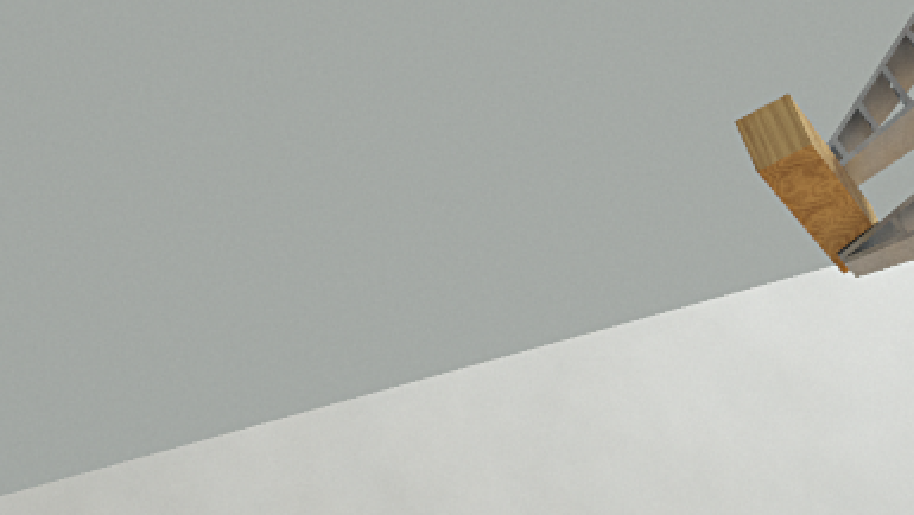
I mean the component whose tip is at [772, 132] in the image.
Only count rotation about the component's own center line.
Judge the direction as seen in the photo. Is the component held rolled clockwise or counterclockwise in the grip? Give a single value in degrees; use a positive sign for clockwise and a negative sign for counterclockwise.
11

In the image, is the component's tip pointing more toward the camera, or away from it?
Toward
